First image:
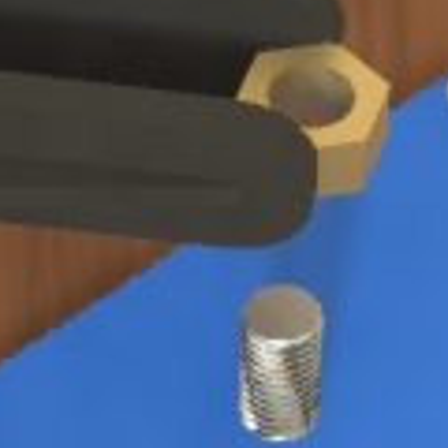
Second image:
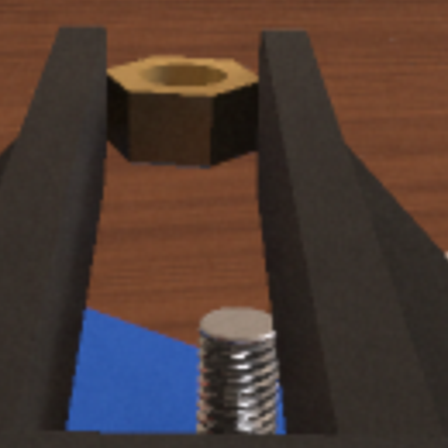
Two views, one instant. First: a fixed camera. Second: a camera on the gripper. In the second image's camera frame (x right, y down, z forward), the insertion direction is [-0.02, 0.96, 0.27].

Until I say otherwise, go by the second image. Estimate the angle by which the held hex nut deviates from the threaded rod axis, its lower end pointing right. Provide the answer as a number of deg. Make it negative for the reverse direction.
0
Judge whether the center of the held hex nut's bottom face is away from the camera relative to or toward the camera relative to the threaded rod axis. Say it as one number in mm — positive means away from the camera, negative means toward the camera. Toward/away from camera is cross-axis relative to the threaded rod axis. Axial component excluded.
2
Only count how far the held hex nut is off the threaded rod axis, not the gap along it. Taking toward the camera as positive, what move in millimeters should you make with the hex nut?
2 mm
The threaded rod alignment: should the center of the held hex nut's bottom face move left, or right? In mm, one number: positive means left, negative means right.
-7
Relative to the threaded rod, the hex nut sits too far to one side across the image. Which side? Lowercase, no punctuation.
left
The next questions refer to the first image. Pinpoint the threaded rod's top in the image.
(281, 313)
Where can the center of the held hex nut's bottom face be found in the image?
(309, 147)
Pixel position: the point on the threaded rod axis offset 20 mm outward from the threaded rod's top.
(284, 198)
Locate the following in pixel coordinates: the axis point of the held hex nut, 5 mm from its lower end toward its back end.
(310, 117)
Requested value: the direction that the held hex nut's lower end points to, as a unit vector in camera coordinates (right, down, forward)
[-0.01, 0.59, 0.81]
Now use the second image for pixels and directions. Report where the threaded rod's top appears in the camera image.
(239, 322)
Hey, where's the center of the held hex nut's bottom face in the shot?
(181, 145)
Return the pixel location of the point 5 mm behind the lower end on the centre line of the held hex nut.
(182, 104)
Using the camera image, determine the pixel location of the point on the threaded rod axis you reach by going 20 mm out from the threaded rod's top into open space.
(244, 162)
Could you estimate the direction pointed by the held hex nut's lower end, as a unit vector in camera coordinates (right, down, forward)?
[-0.02, 0.96, 0.27]
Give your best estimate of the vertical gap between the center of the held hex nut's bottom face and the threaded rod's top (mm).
21
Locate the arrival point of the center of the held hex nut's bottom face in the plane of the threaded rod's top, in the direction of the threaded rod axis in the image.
(178, 315)
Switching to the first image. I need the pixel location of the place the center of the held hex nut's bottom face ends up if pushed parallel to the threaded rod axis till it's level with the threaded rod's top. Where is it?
(305, 270)
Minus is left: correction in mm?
-3 mm
